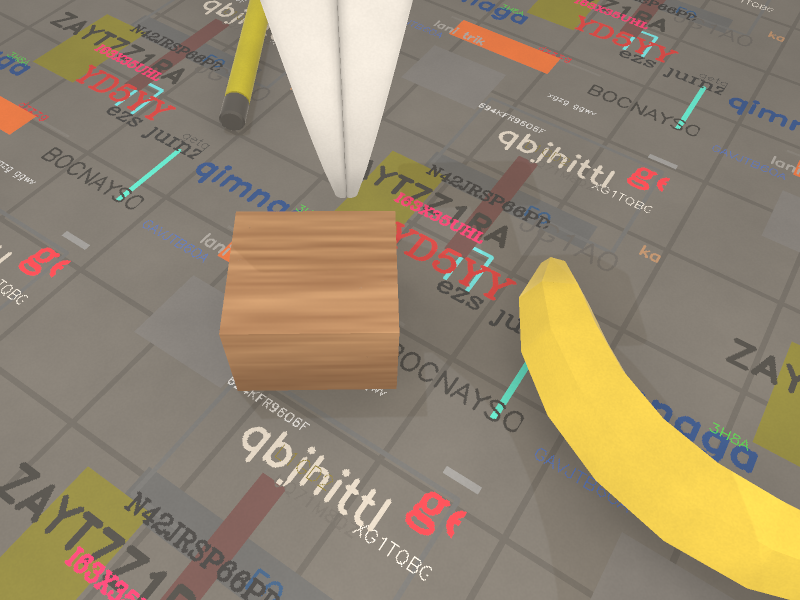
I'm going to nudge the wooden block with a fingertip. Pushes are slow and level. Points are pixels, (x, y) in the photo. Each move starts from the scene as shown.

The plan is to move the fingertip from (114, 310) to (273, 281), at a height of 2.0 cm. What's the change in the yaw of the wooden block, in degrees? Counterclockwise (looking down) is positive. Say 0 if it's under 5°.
-12

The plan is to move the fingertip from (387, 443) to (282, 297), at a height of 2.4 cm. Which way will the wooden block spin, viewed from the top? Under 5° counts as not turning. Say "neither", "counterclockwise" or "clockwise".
clockwise

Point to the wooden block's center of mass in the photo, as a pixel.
(316, 300)

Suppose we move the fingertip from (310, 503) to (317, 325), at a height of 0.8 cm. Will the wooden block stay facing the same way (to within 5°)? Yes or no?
Yes

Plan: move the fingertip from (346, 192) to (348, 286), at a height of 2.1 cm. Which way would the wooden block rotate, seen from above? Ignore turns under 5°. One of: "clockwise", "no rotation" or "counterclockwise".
clockwise

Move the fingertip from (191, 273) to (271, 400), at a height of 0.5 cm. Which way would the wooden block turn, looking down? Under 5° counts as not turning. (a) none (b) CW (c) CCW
c

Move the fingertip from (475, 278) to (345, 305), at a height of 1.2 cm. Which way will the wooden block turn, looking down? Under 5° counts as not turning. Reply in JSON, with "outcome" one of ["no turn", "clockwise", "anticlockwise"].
{"outcome": "no turn"}

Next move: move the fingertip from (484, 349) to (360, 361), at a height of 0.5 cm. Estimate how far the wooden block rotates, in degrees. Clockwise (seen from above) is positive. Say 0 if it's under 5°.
24

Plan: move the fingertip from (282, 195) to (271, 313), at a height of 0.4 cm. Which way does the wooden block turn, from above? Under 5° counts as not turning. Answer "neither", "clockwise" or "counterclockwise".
counterclockwise

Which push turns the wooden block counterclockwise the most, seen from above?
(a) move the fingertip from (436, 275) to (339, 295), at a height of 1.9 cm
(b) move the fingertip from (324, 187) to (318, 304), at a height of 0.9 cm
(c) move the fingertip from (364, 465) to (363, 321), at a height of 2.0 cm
(c)

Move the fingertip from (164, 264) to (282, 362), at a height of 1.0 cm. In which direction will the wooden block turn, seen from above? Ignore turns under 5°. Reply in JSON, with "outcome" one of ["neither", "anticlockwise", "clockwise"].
{"outcome": "anticlockwise"}

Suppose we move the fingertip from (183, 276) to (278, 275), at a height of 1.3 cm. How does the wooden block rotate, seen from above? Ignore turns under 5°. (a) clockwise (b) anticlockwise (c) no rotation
a
